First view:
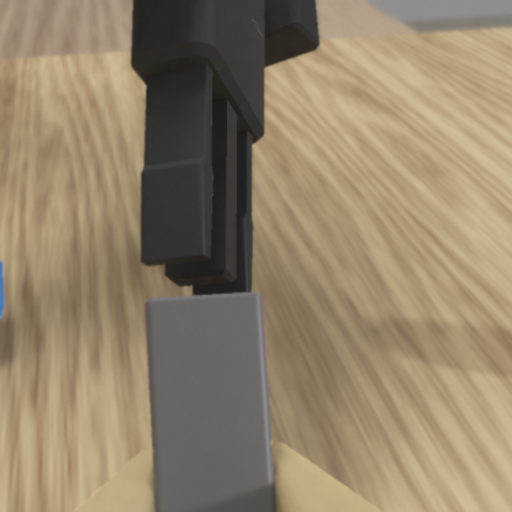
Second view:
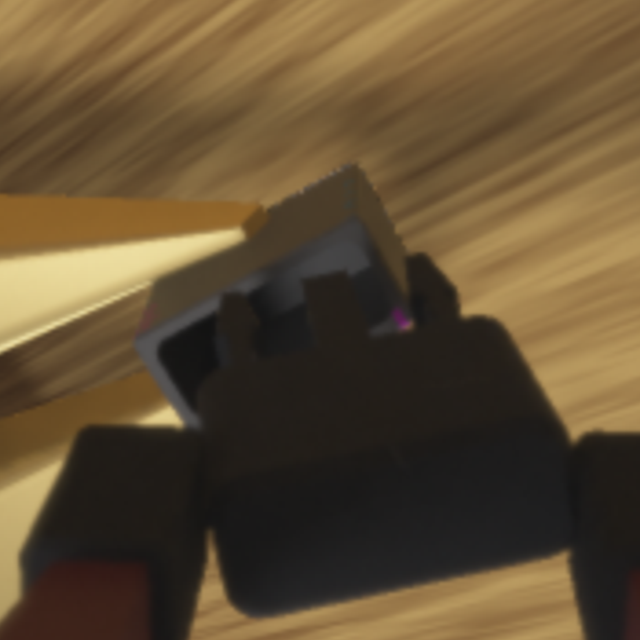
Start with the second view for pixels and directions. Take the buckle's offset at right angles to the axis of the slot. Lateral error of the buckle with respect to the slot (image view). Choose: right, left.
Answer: Right

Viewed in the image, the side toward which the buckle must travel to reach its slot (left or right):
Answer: Left

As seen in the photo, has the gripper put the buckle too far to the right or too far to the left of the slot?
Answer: It has put it too far to the right.

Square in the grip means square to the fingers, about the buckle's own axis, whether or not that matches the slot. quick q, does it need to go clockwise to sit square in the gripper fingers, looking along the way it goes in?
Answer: yes

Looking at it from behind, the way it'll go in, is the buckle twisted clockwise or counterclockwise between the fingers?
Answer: counterclockwise

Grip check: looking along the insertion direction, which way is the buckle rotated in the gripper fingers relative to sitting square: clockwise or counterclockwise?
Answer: Counterclockwise

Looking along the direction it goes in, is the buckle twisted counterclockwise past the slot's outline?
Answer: No.

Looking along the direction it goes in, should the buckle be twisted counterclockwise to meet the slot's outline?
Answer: Yes.

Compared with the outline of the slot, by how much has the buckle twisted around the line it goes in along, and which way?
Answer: Clockwise, 18.8°.

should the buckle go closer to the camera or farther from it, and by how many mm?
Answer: farther from the camera, 3.6 mm

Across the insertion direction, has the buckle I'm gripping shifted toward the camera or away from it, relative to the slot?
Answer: It has shifted toward the camera.

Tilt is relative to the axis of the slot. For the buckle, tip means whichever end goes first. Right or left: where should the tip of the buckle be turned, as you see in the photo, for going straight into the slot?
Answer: right
